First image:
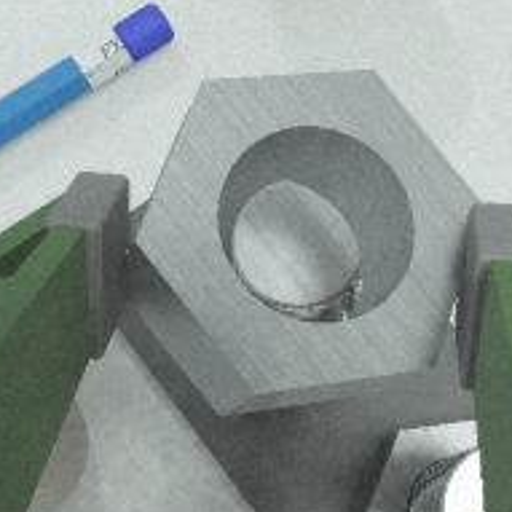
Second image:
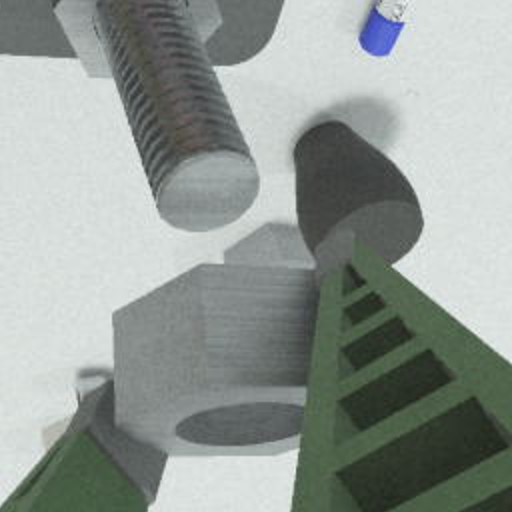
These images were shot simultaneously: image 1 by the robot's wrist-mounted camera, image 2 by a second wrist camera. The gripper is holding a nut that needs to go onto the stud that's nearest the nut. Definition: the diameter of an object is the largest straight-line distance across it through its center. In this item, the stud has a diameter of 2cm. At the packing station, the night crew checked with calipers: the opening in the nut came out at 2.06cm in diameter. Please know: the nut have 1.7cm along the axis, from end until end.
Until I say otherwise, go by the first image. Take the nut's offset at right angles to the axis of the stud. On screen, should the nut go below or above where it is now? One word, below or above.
above
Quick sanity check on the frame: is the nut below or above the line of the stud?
Below
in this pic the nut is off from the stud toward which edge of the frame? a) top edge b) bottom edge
b
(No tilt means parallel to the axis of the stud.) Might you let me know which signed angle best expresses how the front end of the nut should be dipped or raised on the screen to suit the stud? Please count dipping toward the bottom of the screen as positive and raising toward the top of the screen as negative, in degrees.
-2.8°
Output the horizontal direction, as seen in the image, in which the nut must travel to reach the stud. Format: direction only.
right
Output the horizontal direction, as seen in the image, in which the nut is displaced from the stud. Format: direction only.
left
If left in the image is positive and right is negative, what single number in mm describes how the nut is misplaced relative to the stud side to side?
+2 mm
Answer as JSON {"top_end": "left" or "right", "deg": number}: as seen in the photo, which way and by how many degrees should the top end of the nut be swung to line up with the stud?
{"top_end": "left", "deg": 16.5}
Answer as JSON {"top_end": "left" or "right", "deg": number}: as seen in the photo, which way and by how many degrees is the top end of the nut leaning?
{"top_end": "right", "deg": 16.5}
